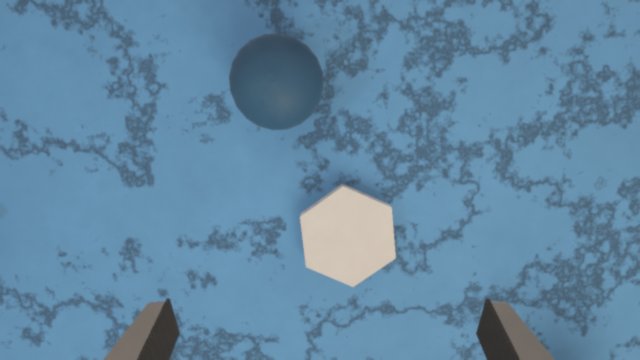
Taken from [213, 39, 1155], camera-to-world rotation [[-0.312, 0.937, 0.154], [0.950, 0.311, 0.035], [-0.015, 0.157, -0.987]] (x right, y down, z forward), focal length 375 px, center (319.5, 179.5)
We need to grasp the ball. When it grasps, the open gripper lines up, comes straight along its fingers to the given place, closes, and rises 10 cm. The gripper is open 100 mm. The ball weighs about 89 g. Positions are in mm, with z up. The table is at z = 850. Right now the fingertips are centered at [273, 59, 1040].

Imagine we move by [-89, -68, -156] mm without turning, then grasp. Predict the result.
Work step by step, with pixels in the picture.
Open fingertips: [202, 60] and [345, 58]
Their height above the table: 35 mm
Way in: clear.
The fingers overlap it by 36 mm from their tips.
Width at the pads: 63 mm
Once gripped, the pads press on it about 20° from head-on.
Weight: about 89 g
Center of mass: [277, 83]
The pads can hold that.
Answer: It's held firmly, and lifts cleanly.
